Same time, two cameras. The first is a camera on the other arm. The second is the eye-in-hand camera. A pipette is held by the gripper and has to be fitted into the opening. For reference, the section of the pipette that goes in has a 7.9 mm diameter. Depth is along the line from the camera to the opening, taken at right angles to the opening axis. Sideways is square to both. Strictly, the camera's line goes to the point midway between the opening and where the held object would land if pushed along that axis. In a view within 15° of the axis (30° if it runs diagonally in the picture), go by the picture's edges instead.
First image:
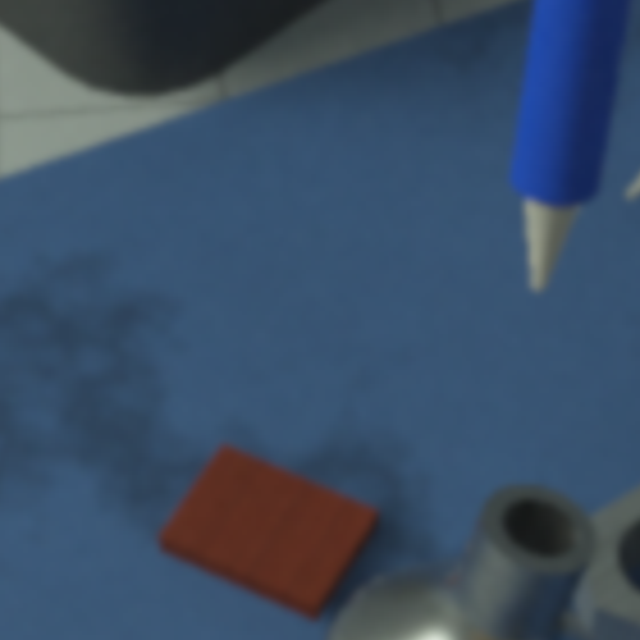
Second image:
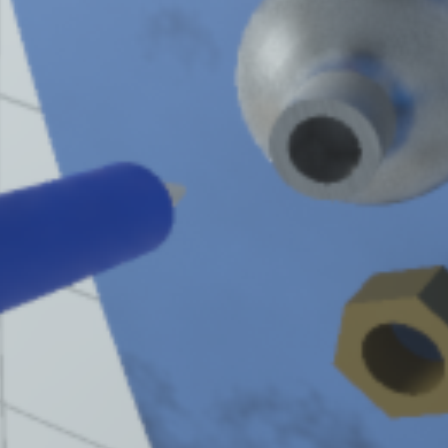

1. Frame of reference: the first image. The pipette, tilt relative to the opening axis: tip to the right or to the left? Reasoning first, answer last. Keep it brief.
Tip at (539, 287)
30 mm back along its center line: (570, 86)
If it were straight, that would be at (608, 111)
The difference has a component of 44.9 px to the left
At about 7.97 px/mm, that's 44.9 / 7.97 = 5.6 mm
Its tail end leans asin(5.6 / 30) = 11° that way, so its tip points to the right
Answer: Right
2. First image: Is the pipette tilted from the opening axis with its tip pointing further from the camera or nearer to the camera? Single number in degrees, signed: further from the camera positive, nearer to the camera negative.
-6
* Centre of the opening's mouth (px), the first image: (539, 527)
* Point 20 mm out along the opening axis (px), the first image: (580, 432)
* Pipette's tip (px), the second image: (180, 190)
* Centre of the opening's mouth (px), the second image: (324, 149)
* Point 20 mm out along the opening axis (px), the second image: (296, 194)
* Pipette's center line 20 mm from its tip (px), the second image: (114, 213)
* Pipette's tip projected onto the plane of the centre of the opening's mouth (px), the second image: (256, 101)
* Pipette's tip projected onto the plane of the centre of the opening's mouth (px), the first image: (458, 492)
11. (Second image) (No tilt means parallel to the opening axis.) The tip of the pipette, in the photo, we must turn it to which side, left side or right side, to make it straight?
left
